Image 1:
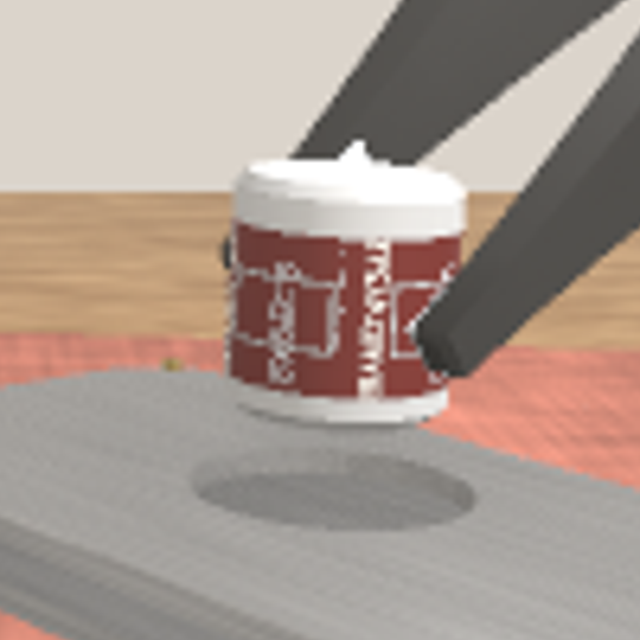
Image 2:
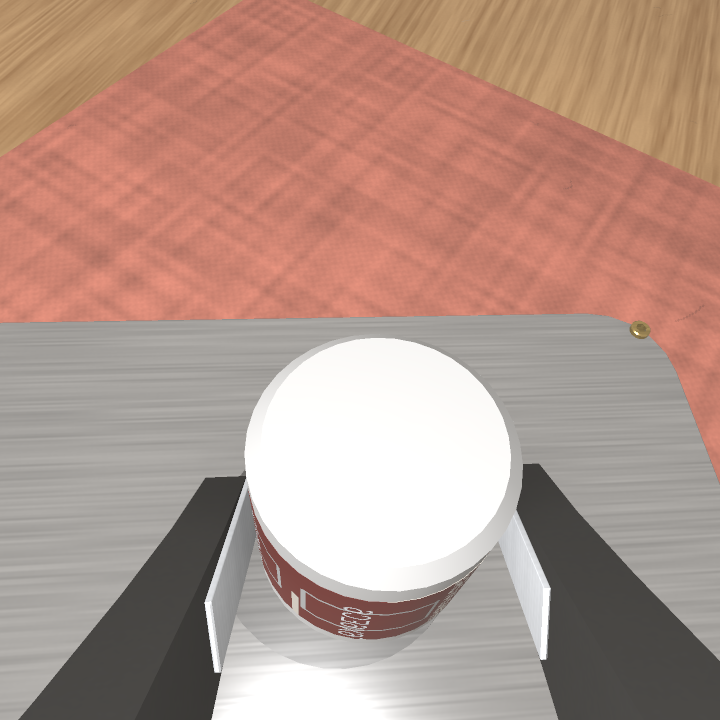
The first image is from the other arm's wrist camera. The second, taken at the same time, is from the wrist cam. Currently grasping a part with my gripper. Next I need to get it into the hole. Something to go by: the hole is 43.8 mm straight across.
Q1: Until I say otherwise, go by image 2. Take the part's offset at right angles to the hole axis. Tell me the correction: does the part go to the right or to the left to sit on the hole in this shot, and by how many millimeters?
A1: To the left, 4.2 millimeters
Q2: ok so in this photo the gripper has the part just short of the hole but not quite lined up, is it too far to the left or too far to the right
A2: too far to the right
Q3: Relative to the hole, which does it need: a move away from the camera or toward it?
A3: away
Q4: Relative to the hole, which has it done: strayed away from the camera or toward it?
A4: toward
